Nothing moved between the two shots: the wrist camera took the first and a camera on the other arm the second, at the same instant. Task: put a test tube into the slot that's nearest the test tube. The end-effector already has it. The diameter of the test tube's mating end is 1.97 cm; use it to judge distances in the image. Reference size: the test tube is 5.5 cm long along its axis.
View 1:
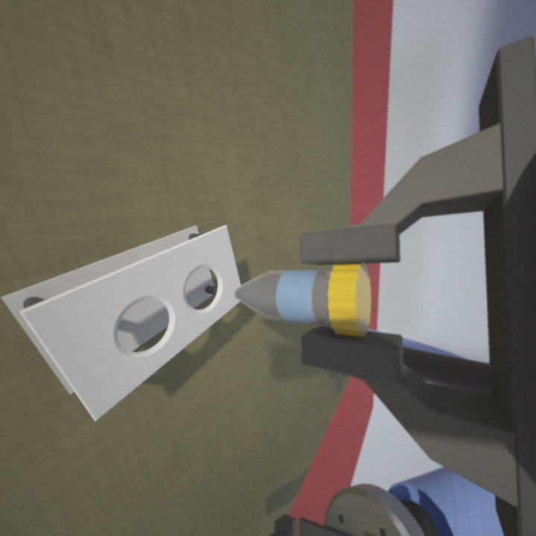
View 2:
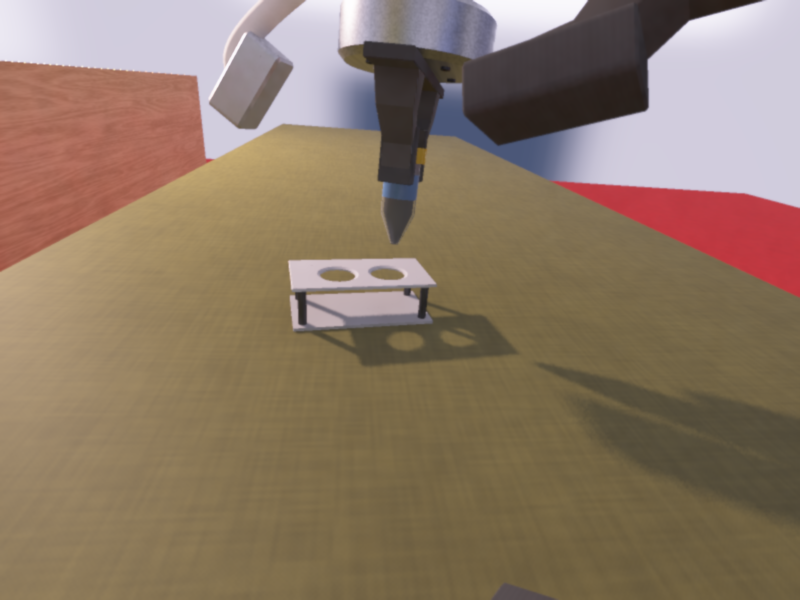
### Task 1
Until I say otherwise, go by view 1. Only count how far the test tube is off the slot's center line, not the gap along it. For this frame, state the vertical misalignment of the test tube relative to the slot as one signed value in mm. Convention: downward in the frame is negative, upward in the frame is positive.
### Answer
+1 mm

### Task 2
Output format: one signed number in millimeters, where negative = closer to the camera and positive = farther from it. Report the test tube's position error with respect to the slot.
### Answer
3

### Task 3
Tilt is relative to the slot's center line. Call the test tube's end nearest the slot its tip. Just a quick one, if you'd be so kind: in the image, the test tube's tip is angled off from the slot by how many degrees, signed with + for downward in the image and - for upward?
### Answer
+7°
